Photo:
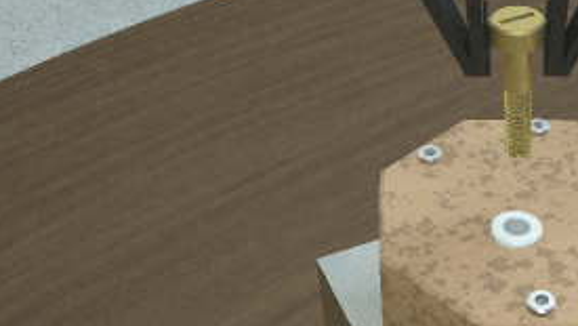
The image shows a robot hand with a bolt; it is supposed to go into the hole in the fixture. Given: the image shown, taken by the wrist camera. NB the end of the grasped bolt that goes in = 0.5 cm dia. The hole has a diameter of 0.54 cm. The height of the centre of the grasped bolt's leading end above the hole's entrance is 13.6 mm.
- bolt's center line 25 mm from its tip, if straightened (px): (531, 35)
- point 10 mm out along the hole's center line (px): (521, 186)
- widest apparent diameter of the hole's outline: 27 px
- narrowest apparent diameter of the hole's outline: 18 px
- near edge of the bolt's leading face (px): (517, 158)
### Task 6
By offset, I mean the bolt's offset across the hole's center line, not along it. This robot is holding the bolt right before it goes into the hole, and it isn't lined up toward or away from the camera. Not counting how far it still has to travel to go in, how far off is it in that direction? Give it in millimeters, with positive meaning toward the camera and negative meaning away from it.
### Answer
-6.6 mm
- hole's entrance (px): (516, 226)
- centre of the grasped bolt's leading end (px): (518, 150)
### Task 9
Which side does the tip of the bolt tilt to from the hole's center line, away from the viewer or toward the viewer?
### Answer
away
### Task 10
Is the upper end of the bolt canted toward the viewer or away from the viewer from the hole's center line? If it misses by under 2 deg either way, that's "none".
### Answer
toward
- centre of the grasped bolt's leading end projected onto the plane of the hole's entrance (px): (512, 204)
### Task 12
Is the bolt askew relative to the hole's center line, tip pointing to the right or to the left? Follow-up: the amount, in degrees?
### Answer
right, 5 deg
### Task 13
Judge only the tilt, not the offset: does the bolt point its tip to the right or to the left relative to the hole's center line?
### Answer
right
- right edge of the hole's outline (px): (530, 228)
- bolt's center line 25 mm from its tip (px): (517, 39)
